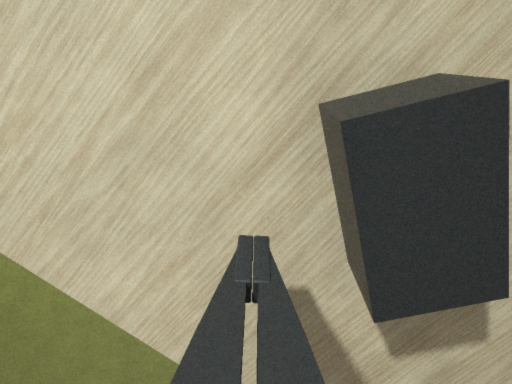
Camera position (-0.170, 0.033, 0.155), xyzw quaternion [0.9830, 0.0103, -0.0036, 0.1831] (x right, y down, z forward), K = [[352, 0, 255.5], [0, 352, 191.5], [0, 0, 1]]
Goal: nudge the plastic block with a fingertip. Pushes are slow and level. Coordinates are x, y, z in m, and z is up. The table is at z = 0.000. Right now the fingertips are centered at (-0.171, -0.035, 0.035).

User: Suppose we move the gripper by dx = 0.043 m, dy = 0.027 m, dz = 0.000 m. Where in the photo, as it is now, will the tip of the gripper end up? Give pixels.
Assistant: (374, 180)

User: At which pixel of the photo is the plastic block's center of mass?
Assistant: (407, 194)

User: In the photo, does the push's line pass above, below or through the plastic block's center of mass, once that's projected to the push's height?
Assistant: Above it

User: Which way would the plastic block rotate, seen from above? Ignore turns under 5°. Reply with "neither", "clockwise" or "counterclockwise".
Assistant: clockwise

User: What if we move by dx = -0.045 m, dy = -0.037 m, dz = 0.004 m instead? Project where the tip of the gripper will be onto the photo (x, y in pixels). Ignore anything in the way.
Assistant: (143, 324)

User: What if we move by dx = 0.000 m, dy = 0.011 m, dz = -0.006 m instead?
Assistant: (254, 212)

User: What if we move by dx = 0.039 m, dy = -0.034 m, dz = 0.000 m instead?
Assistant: (344, 318)

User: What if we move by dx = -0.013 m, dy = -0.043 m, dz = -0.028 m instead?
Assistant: (228, 291)

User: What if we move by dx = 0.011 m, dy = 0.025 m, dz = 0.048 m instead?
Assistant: (298, 253)

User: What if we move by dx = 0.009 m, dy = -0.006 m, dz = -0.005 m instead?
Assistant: (276, 253)

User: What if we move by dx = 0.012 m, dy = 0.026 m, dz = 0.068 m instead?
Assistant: (316, 306)
